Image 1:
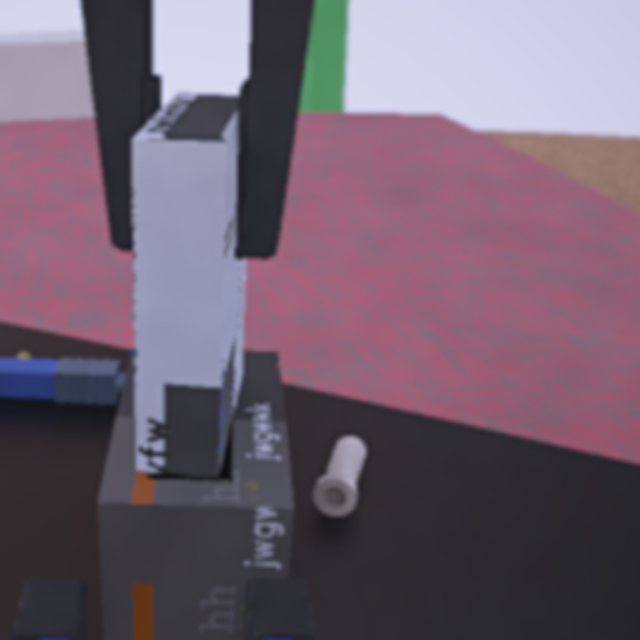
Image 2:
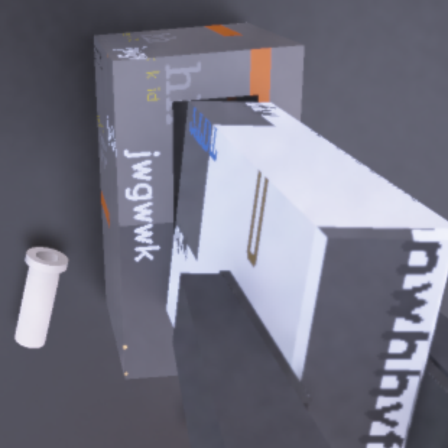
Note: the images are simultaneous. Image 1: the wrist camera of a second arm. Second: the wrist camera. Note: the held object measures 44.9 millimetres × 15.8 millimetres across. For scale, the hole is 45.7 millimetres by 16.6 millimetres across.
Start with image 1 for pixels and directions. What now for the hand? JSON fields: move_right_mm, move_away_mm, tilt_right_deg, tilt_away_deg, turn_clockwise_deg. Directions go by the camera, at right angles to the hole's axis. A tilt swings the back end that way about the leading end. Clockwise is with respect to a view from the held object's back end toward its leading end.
{"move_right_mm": 0.1, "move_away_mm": -0.2, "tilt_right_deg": 0, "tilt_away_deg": 0, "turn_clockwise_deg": -6}
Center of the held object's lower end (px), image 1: [193, 422]
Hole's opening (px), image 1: [193, 423]
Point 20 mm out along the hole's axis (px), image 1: [195, 336]
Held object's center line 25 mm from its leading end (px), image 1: [195, 312]
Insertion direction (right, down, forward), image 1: [0.00, 0.89, 0.46]
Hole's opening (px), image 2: [214, 208]
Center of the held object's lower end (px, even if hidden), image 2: [214, 209]
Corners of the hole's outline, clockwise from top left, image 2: [172, 101], [258, 94], [252, 305], [174, 311]
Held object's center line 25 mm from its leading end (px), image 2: [251, 261]
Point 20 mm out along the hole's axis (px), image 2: [242, 248]
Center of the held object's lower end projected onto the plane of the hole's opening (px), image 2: [214, 209]
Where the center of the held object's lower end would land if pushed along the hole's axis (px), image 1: [193, 423]
